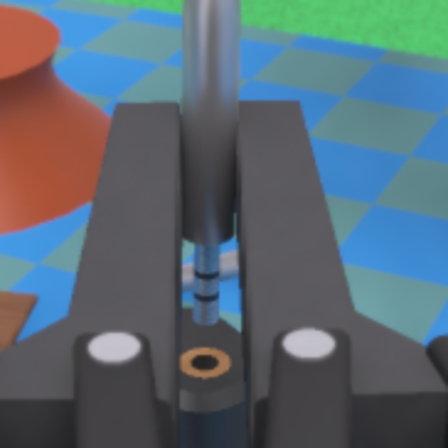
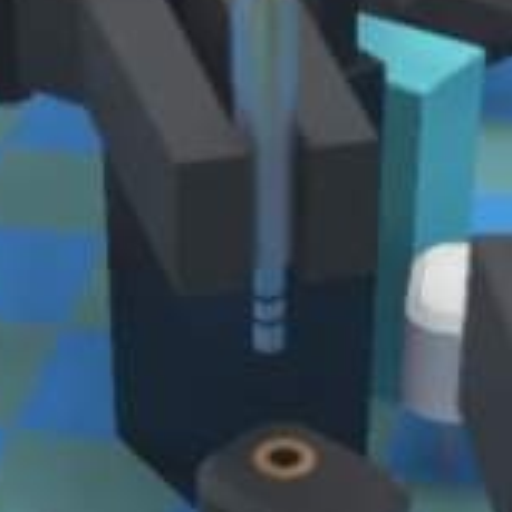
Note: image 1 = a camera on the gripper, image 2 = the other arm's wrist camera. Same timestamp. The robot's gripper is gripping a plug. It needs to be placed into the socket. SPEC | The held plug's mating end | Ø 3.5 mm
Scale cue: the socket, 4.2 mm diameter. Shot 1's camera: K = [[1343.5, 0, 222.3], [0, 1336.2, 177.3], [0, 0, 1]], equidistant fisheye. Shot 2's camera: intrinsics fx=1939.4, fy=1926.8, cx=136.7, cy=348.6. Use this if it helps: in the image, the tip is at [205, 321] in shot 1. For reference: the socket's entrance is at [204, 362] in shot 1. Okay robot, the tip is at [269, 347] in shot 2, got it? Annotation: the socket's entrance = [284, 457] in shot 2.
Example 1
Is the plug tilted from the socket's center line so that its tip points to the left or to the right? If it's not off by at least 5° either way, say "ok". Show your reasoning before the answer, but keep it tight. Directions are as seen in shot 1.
Tip at [205, 321]
30 mm back along its center line: [209, 121]
If it were straight, that would be at [204, 121]
The difference has a component of 5.5 px to the right
At about 7.97 px/mm, that's 5.5 / 7.97 = 0.7 mm
Its upper end leans asin(0.7 / 30) = 1° that way, so its tip points to the left
Answer: ok

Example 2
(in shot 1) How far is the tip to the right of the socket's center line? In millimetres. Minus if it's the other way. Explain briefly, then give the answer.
Tip at [205, 321], socket at [204, 362]
Gap along the axis ≈ 12.0 mm
Pushed straight in, it lands at [206, 391]
Its miss has a component of 1.3 px to the right
Scale that way ≈ 6.99 px/mm
Offset = 1.3 / 6.99 = 0.2 mm
Answer: 0.2

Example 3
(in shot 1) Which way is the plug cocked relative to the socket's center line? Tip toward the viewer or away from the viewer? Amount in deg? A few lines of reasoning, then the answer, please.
Tip at [205, 321]
30 mm back along its center line: [209, 121]
If it were straight, that would be at [204, 121]
The difference has a component of 0.1 px away from the viewer
At about 3.32 px/mm, that's 0.1 / 3.32 = 0.0 mm
Its upper end leans asin(0.0 / 30) = 0° that way
Answer: 0°

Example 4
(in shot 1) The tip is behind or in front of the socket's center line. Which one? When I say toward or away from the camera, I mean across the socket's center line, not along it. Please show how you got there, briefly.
Shot 1: tip at [205, 321], socket at [204, 362]
Shot 2: tip at [269, 347], socket at [284, 457]
Let g be the gap along the axis, d the offset away from shot 1's camera, and s the offset to the right in shot 1
s ≈ 0.2 mm
In shot 1 it looks 5.7 mm out along the axis: 0.82 g + 0.57 d = 5.7
In shot 2 it looks 13.7 mm out along the axis: 0.79 g - 0.59 d - 0.17 s = 13.7
Solving: g = 12.0 mm, d = -7.2 mm
Answer: In front

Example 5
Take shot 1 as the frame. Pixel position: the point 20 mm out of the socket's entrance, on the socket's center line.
[203, 244]

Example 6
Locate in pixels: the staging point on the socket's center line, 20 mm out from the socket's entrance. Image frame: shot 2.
[286, 325]

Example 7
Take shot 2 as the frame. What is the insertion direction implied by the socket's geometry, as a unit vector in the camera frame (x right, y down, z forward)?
[0.03, 0.82, 0.57]

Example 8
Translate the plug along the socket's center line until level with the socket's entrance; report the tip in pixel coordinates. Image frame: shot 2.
[268, 424]

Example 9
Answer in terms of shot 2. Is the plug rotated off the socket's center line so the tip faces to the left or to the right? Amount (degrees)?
1° right
